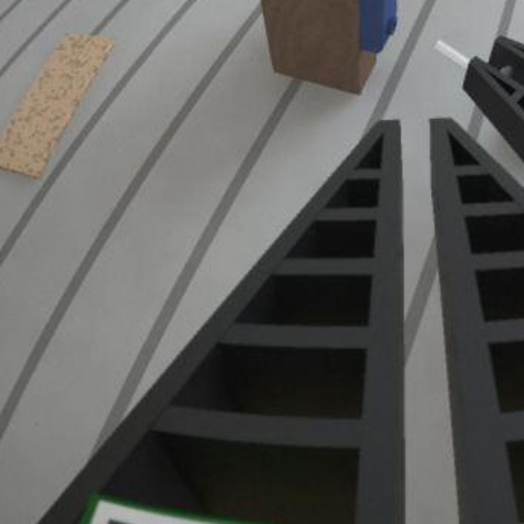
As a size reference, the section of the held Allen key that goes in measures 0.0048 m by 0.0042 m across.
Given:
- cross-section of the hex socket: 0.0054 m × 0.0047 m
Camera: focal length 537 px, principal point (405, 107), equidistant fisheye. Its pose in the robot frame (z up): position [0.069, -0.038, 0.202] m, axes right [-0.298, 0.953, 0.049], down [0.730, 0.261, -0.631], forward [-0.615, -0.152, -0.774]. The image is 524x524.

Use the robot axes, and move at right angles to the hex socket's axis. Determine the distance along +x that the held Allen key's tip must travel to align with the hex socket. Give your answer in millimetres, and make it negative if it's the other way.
-8
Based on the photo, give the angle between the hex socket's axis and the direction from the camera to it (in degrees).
78°
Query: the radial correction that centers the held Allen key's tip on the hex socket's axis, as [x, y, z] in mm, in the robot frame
[-8.0, 0.0, -2.8]
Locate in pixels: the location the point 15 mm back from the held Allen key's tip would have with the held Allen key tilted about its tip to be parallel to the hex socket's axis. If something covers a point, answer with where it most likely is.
(470, 53)
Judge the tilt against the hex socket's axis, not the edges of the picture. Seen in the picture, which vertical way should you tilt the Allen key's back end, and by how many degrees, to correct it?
Up, 18°
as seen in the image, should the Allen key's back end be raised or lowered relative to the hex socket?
it should be raised.
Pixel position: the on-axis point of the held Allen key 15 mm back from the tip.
(464, 63)
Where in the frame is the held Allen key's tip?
(436, 44)
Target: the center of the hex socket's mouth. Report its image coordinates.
(394, 25)
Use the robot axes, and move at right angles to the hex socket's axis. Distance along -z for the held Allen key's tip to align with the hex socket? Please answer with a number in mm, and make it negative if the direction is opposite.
+3
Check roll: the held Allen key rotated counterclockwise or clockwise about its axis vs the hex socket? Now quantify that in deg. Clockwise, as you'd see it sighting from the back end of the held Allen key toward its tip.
Unclear from this view: probably between 36° clockwise and 27° counterclockwise. I'd look again from closer, or from another side.
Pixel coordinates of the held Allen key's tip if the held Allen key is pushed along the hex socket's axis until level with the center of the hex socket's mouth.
(388, 32)
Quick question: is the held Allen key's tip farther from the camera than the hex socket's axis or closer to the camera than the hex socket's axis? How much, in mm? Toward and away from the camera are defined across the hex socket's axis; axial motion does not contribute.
Hard to tell from this view: somewhere between 10 mm closer and 4 mm farther. I'd look again from closer, or from another side.
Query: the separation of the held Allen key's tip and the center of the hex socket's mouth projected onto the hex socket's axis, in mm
22 mm
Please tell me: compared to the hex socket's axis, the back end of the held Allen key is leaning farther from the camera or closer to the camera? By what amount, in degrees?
Can't tell exactly from this view: probably between 21° closer and 13° farther. I'd look again from closer, or from another side.
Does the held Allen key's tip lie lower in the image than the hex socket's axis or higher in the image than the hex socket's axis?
Lower
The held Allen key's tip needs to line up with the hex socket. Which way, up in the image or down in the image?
Up
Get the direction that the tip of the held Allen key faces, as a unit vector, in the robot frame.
[-0.41, -0.91, 0.04]
